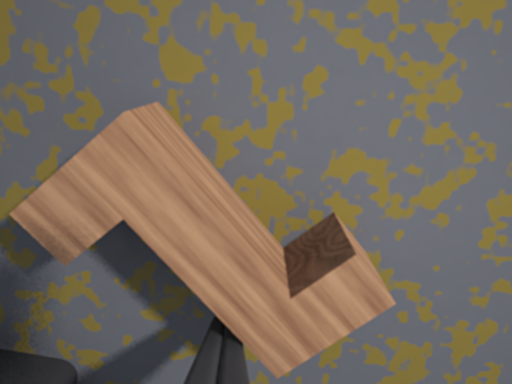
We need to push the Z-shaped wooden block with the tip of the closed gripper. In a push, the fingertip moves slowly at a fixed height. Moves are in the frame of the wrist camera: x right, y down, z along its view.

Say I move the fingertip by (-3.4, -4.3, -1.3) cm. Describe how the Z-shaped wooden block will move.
It slides, and turns clockwise by about 15° (seen from above).

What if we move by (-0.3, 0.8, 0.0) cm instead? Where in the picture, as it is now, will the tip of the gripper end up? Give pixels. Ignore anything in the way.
(217, 347)
